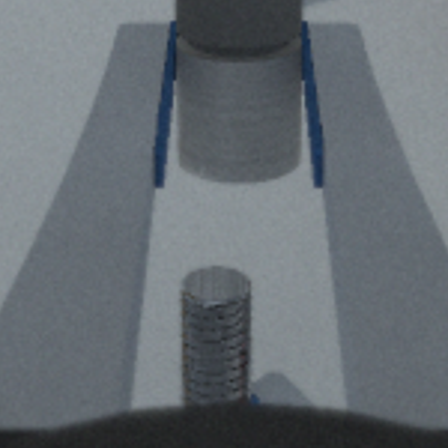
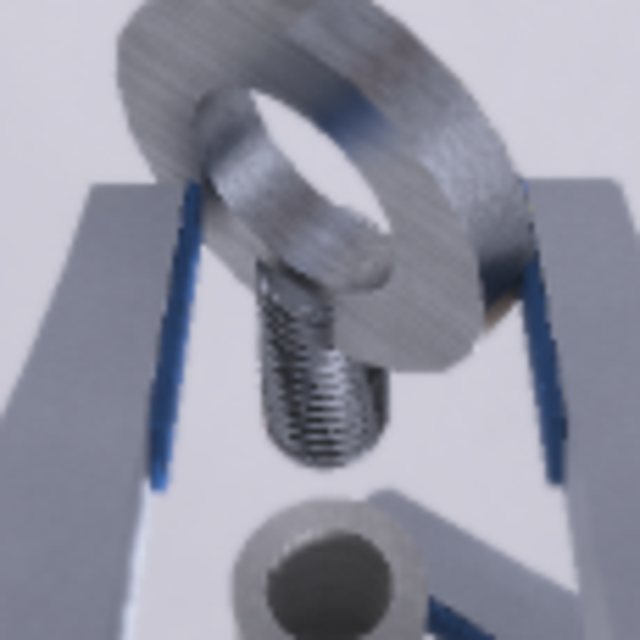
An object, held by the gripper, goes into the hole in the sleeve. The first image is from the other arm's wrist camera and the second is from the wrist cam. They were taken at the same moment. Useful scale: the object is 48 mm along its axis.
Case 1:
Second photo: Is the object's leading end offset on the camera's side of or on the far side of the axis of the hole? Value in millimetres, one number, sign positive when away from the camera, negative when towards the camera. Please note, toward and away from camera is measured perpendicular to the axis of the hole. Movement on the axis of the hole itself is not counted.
4.1
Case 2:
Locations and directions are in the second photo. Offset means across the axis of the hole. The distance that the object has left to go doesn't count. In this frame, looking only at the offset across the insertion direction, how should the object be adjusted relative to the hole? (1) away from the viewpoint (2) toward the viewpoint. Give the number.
2
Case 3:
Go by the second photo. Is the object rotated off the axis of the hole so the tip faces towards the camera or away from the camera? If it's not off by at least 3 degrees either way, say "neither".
neither
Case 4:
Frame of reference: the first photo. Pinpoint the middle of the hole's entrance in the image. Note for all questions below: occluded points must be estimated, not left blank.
(238, 157)
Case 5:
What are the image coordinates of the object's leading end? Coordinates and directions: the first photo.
(215, 282)
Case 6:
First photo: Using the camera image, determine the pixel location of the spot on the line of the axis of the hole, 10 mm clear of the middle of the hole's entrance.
(238, 228)
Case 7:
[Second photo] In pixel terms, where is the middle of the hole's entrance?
(329, 586)
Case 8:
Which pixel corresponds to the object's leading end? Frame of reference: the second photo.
(325, 416)
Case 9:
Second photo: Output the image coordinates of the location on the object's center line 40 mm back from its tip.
(318, 88)
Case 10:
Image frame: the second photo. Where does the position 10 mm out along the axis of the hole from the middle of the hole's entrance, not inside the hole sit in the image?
(327, 524)
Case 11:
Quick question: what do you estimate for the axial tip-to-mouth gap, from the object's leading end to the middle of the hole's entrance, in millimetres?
19.2 mm
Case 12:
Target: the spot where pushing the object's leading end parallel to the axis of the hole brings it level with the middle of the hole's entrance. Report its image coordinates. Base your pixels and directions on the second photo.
(328, 541)
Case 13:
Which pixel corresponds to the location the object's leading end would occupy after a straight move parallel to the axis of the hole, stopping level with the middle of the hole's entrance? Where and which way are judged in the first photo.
(215, 149)
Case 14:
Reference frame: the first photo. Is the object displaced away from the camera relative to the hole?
Yes
